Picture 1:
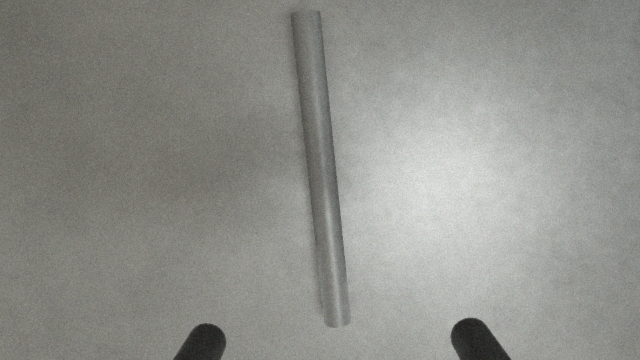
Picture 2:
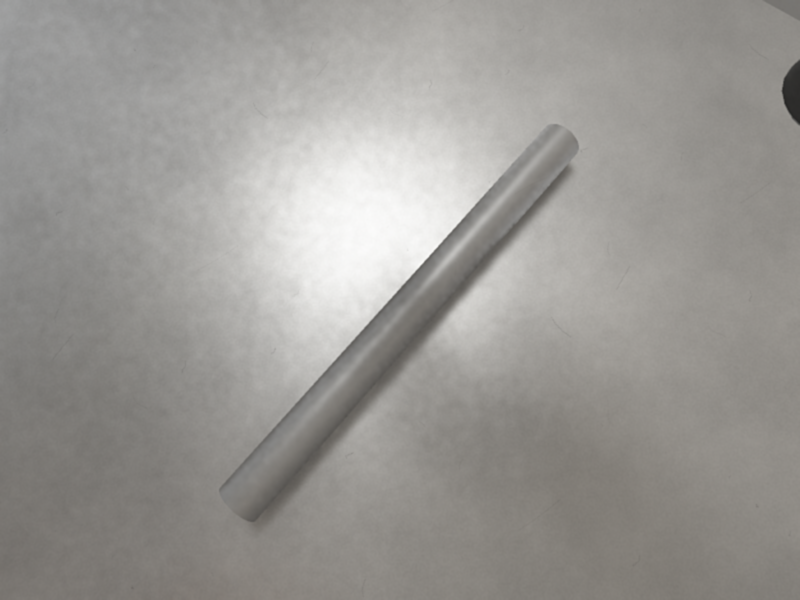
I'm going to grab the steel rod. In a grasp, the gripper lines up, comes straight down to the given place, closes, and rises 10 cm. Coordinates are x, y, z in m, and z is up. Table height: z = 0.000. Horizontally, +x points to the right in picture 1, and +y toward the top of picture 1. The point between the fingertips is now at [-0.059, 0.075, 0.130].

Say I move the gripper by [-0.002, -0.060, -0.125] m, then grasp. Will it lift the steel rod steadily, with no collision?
No.

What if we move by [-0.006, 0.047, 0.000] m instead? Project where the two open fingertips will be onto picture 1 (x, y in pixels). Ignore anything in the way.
[203, 202] and [435, 195]

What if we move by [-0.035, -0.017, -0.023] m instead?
[154, 347] and [341, 343]

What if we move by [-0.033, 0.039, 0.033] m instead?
[61, 256] and [356, 248]
